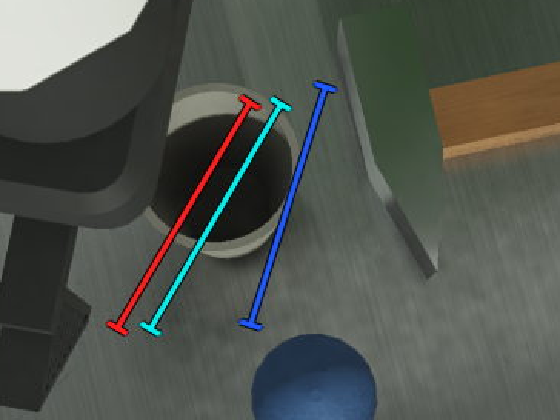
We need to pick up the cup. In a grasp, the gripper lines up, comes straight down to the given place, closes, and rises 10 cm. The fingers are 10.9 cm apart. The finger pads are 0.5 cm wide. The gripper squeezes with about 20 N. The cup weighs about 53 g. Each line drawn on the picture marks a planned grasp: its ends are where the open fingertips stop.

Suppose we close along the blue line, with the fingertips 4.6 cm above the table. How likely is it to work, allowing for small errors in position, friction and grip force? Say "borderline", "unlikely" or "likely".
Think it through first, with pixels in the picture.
Open fingertips: (250, 324) and (325, 86)
Way in: clear.
The fingers overlap it by 4.3 cm from their tips.
They meet a corner or a slope.
That's too steep for friction to hold.
Answer: unlikely
